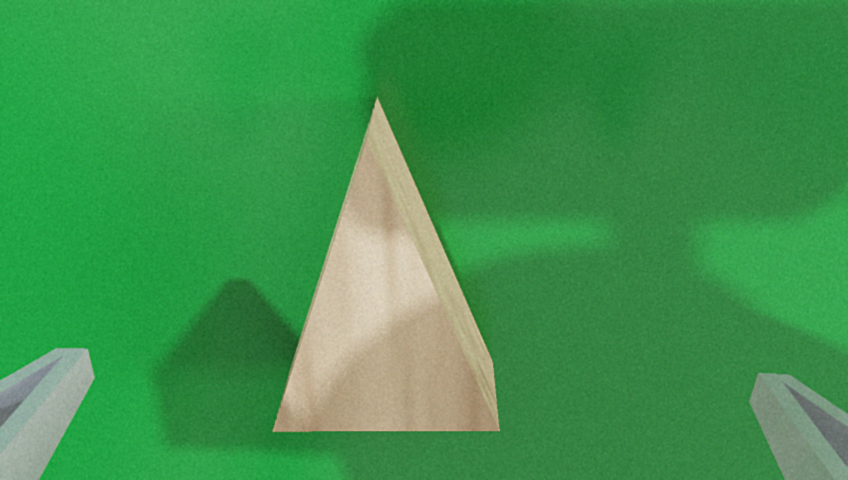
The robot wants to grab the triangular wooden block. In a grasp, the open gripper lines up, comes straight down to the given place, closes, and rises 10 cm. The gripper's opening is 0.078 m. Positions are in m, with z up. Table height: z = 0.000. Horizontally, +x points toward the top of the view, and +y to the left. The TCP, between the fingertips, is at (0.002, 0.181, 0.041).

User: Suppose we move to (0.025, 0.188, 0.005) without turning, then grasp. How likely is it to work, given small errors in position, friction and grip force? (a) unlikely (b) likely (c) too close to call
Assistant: c
